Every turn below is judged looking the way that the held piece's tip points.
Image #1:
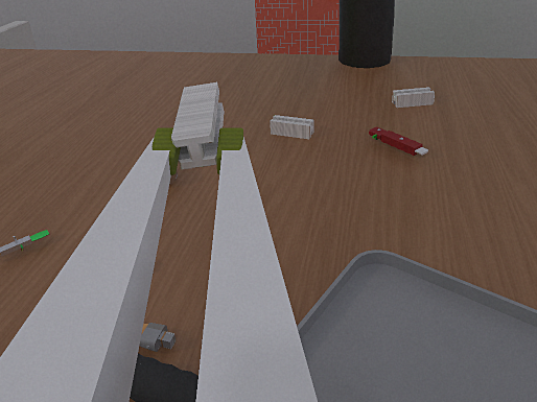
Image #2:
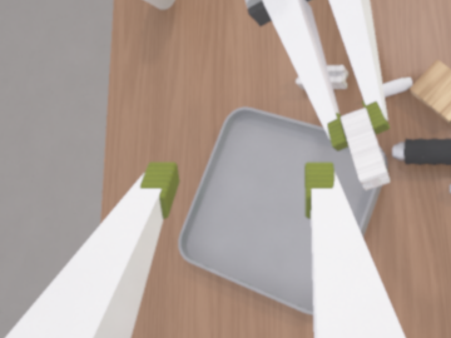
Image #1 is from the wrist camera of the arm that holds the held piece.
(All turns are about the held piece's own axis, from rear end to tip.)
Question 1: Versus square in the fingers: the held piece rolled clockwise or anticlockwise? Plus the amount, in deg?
anticlockwise, 10 degrees

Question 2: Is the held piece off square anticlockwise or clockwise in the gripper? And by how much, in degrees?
anticlockwise, 10 degrees

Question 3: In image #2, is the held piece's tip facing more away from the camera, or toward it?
toward
